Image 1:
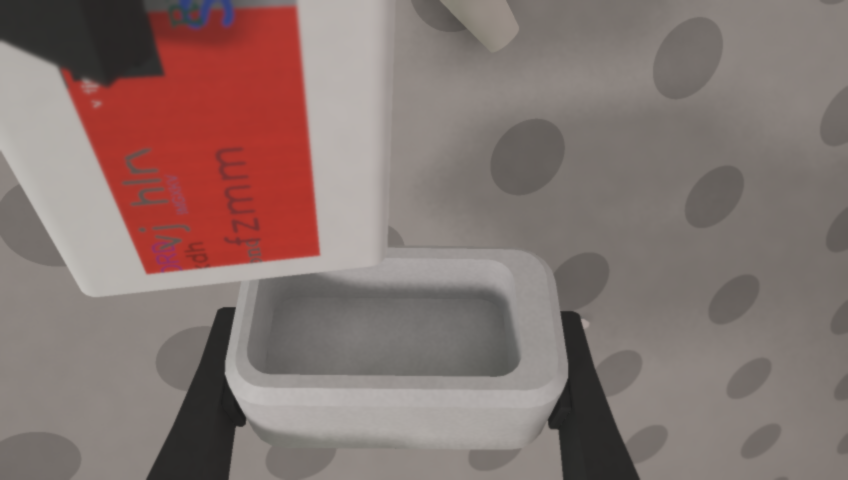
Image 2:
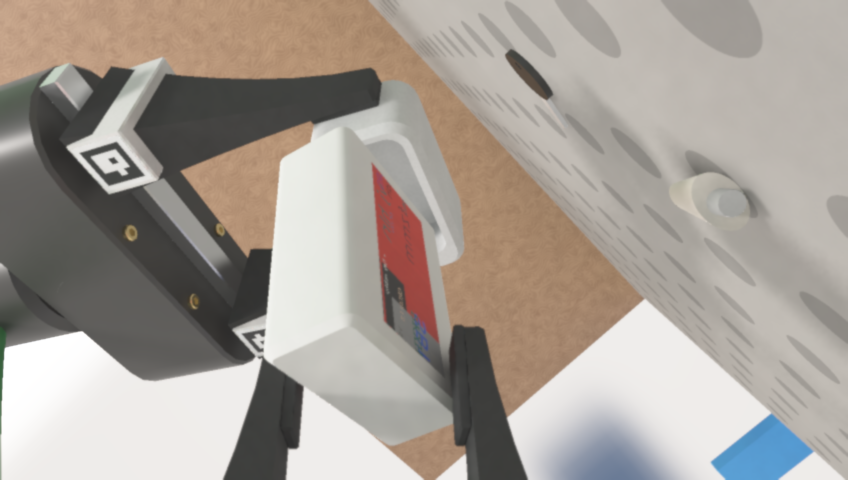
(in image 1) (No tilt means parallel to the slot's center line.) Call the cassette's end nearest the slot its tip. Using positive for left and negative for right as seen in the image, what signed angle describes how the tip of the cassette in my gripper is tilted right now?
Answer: 3°
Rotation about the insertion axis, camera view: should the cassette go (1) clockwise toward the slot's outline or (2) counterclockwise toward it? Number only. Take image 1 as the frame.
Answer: 1
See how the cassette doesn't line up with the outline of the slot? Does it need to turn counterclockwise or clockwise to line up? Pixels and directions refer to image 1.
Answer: clockwise
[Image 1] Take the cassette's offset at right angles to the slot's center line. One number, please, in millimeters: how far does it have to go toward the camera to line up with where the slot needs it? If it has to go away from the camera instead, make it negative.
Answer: +7.1 mm
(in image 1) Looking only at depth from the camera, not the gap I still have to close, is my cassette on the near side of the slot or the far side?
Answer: It's on the far side.
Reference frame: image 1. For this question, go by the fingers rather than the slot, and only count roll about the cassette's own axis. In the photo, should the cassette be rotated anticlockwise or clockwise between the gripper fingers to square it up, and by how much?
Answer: It should be rotated 32° clockwise between the fingers.
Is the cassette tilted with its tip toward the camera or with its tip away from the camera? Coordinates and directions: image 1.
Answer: It's tilted 4° with its tip toward the camera.
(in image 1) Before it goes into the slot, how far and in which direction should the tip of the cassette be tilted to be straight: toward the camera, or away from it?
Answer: 4° away from the camera
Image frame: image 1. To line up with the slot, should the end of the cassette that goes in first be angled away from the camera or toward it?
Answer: away
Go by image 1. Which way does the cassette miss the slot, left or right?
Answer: left
